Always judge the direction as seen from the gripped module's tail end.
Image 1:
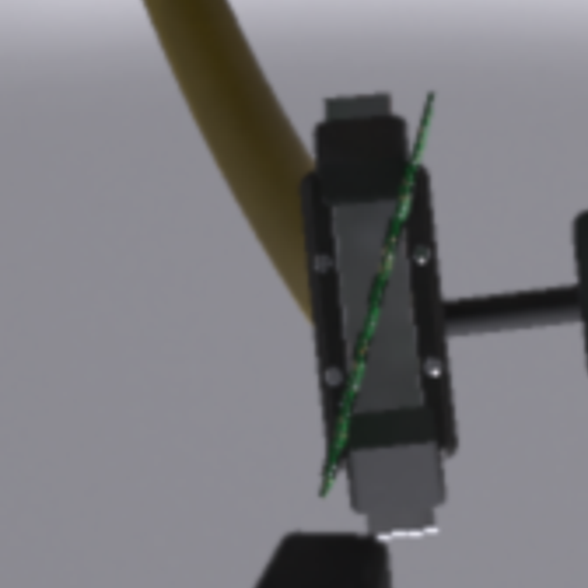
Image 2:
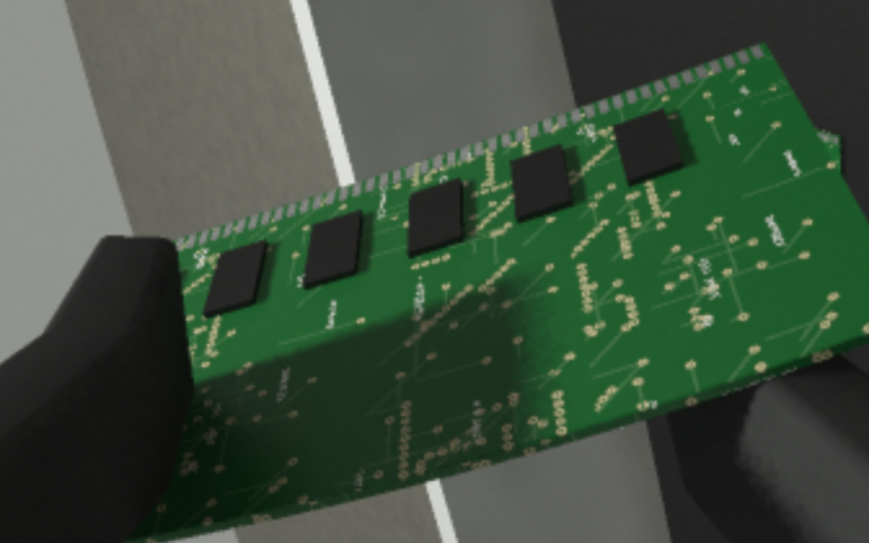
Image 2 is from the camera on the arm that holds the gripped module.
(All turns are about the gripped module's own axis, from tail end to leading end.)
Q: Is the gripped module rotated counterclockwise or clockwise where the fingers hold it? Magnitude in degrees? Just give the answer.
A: counterclockwise, 21°

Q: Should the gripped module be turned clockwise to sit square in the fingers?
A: yes

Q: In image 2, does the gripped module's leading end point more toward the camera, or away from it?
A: away
